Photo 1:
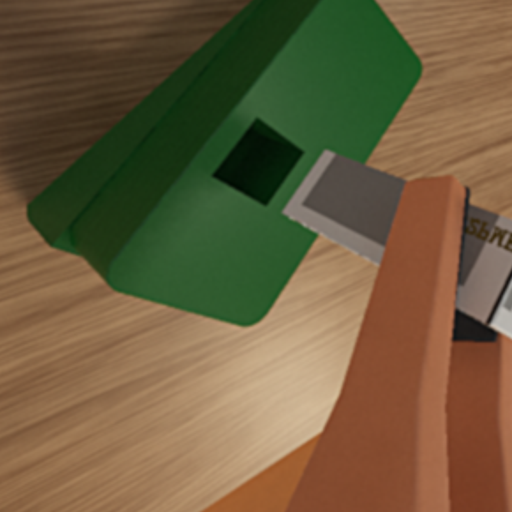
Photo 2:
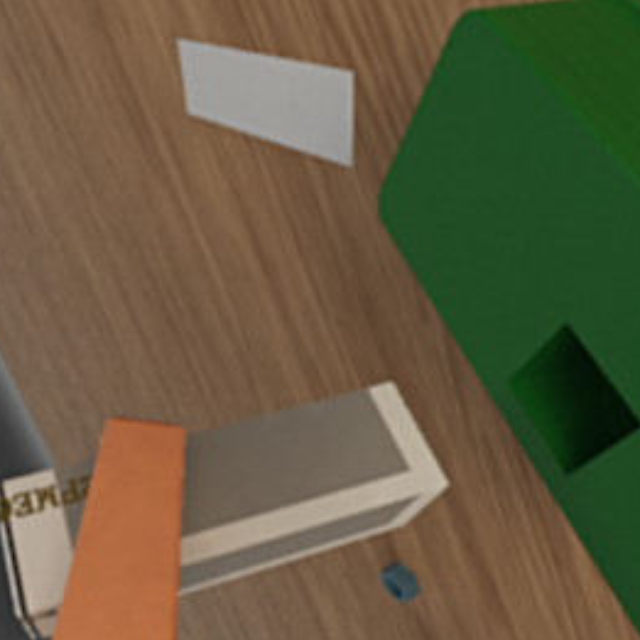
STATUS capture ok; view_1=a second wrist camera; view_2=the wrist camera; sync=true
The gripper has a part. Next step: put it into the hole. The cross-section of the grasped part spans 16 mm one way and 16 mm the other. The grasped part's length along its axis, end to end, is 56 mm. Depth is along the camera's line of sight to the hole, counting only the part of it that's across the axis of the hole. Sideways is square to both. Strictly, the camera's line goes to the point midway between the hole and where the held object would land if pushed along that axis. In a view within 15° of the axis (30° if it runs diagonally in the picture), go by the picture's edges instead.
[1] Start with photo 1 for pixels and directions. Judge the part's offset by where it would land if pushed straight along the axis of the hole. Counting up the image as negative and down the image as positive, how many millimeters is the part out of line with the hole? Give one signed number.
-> +0.7 mm
